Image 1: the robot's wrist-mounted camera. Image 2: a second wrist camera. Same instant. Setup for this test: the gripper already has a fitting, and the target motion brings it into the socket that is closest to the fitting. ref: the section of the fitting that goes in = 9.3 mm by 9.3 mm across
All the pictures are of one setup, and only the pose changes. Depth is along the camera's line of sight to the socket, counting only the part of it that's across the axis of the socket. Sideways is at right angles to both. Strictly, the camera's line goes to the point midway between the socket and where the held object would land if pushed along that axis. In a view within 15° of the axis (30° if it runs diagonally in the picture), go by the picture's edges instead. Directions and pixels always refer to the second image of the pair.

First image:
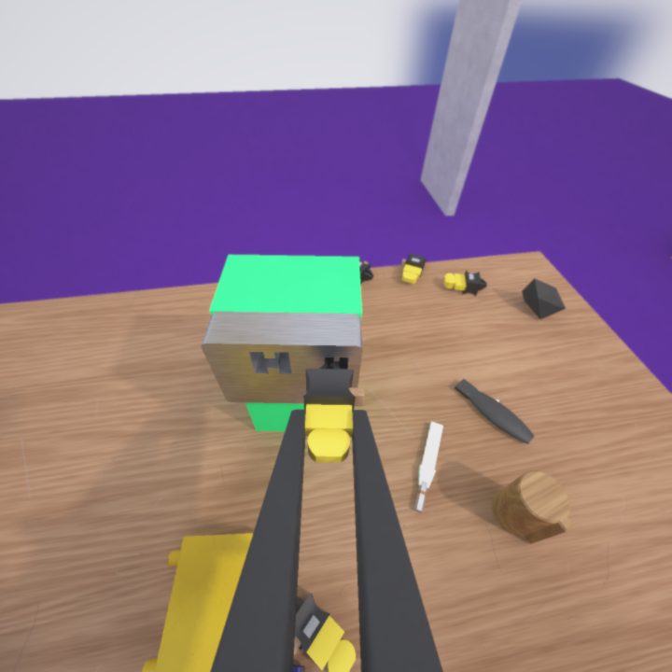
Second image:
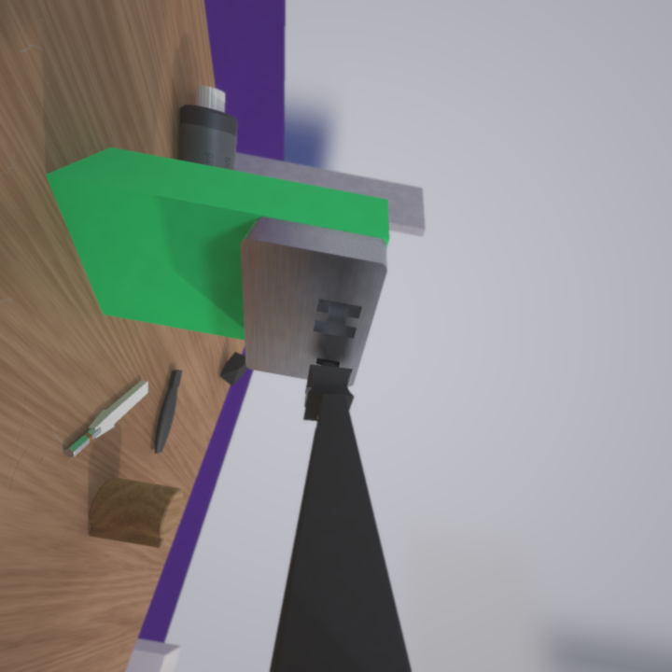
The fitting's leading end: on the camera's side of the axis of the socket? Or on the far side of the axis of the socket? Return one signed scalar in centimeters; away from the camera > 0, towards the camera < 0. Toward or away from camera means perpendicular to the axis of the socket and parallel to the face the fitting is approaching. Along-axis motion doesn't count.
-0.32

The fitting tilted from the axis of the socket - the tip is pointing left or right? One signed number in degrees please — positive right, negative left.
-6

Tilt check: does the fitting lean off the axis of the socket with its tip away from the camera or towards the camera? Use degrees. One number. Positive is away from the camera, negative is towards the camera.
-1

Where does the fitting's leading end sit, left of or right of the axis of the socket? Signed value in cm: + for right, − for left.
0.04

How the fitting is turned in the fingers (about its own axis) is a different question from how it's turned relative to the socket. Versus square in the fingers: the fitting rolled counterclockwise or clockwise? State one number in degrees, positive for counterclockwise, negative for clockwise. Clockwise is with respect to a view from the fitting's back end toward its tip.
-1
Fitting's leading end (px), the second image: [328, 365]
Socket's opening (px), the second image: [326, 367]
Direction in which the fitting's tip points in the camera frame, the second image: [0.00, -0.68, 0.73]

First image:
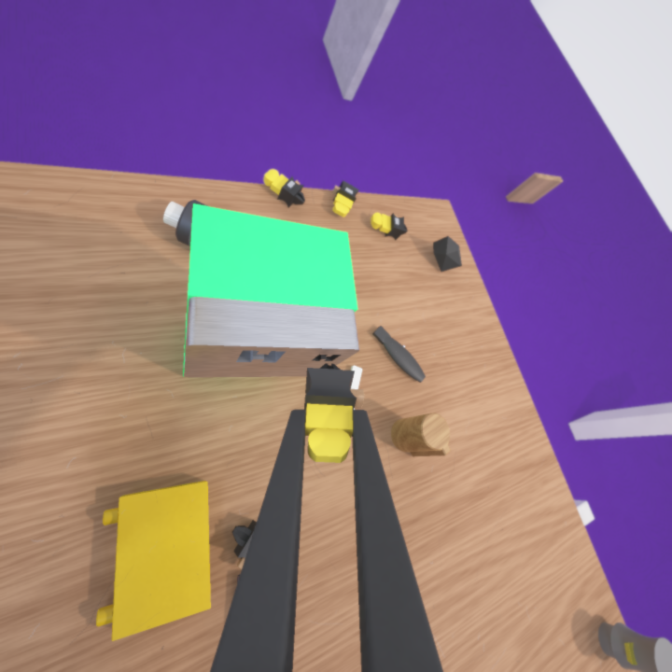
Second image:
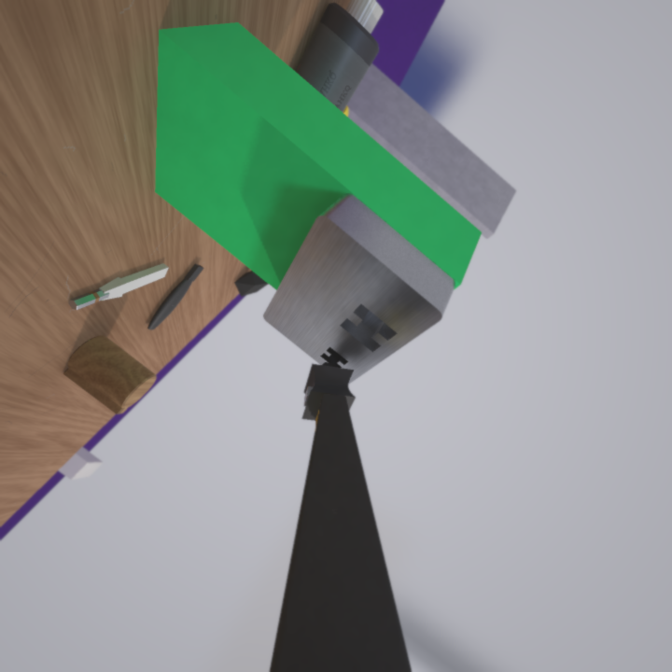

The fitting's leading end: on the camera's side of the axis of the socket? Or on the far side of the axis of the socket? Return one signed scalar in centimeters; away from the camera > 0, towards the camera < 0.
0.14

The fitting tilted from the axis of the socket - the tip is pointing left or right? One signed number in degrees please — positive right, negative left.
-25

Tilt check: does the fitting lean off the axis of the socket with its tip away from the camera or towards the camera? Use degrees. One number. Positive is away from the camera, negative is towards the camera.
13

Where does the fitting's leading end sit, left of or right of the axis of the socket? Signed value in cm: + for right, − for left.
-0.06

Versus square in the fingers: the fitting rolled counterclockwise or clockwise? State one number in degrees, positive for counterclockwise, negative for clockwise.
-5
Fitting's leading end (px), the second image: [328, 365]
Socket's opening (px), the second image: [333, 358]
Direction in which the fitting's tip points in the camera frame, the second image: [0.00, -0.68, 0.73]
